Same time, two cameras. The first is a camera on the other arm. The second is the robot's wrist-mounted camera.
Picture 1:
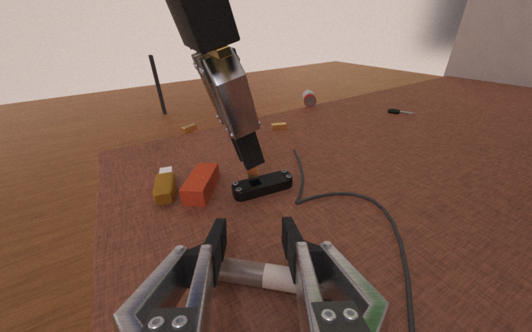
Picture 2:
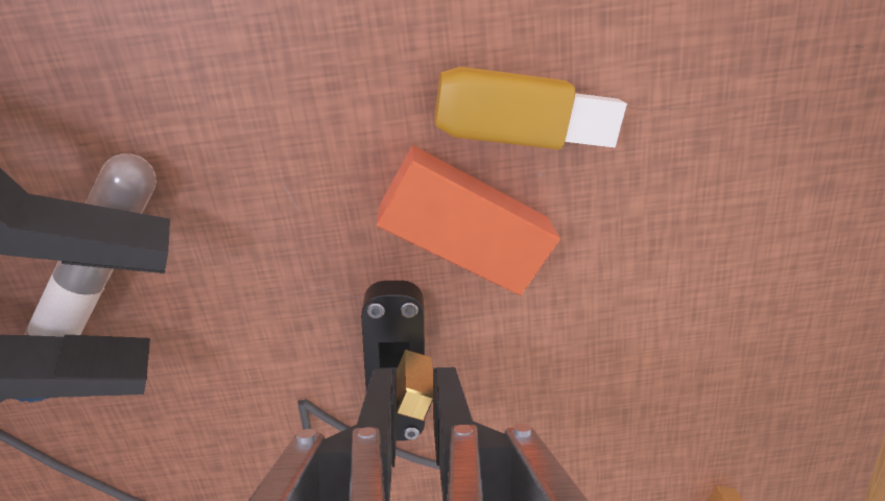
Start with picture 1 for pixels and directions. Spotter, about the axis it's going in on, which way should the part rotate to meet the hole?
Counterclockwise
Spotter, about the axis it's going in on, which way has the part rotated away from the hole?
Clockwise
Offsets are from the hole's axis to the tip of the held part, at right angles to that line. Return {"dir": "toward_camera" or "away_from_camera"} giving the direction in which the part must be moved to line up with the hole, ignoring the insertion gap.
{"dir": "toward_camera"}
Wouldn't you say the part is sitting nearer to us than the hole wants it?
No
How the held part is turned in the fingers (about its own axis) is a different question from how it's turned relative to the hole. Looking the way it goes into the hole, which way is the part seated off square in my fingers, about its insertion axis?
Clockwise
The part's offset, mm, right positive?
-1.6 mm
